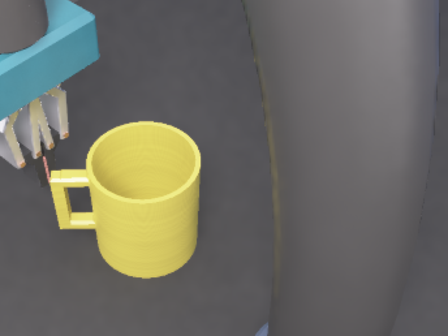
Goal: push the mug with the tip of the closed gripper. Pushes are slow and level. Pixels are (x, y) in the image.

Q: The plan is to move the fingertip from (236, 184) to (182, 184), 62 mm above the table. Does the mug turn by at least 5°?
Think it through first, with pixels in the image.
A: In the image, it goes mostly left.
The center of mass is at (137, 207). Projected to the push's height, it's at (136, 185).
The push's line passes through the center of mass.
Pushing left, through the center of mass, slides it with almost no turn.
Answer: No.
